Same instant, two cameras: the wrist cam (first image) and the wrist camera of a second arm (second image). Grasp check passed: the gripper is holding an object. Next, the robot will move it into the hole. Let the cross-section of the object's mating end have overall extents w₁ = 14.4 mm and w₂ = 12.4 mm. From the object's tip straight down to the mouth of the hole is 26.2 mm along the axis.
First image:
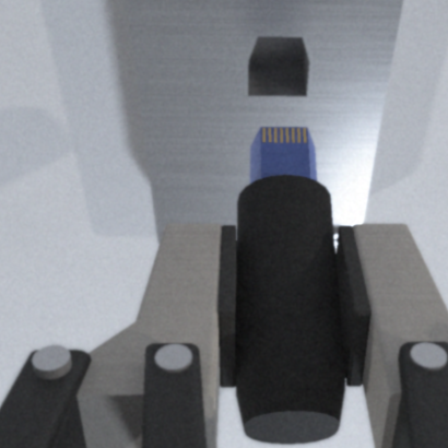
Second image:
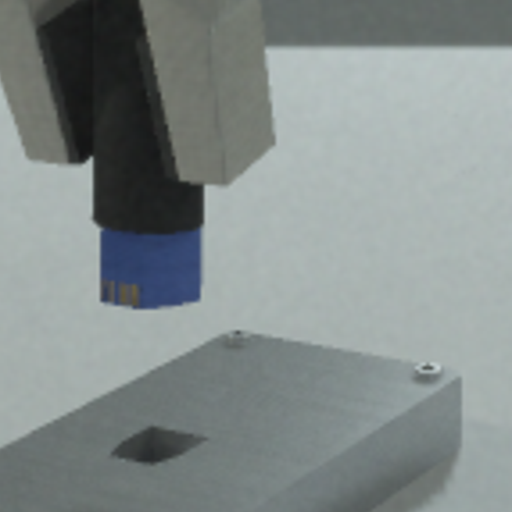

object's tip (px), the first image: (282, 151)
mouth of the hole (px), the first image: (278, 67)
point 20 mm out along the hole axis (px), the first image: (282, 127)
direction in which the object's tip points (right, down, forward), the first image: [-0.02, -0.84, 0.54]
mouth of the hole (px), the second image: (155, 446)
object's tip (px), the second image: (146, 301)
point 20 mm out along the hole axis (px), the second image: (146, 337)
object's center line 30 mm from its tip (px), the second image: (149, 117)
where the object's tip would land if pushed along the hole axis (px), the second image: (158, 444)
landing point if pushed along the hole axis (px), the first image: (278, 70)
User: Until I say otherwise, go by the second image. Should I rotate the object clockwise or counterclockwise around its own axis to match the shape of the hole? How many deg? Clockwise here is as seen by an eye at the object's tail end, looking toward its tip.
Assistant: clockwise, 0.3°
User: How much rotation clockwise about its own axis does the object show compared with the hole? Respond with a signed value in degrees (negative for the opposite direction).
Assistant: -0.3
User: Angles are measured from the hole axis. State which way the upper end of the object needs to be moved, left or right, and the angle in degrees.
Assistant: Left, 5.7 degrees
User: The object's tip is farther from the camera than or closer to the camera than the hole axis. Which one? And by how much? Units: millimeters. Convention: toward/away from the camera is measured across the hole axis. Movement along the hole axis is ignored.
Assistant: farther, 0.6 mm
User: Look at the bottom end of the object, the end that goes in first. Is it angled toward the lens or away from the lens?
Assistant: toward
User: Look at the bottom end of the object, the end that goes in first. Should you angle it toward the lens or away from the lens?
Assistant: away
